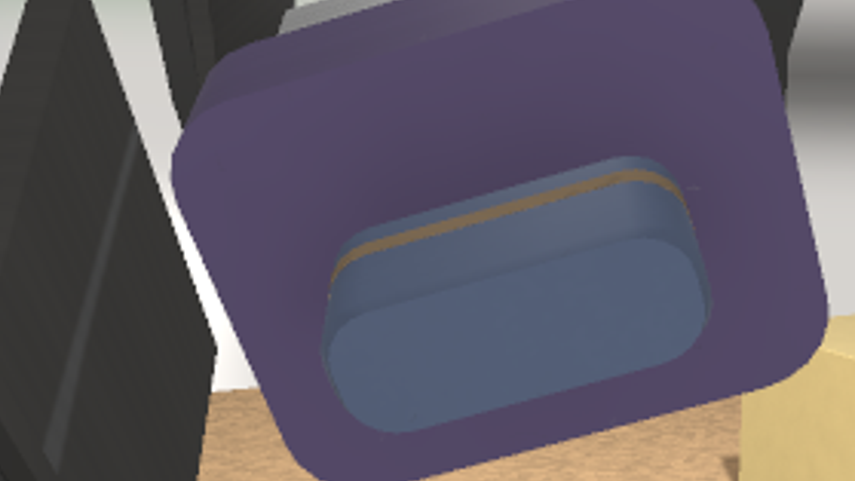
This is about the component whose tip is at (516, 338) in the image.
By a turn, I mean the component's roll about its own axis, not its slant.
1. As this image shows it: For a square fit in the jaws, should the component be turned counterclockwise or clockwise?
clockwise
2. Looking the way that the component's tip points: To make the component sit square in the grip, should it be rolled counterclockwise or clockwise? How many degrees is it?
counterclockwise, 13.0°
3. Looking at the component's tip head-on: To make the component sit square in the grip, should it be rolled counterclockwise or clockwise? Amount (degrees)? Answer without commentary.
clockwise, 13.0°
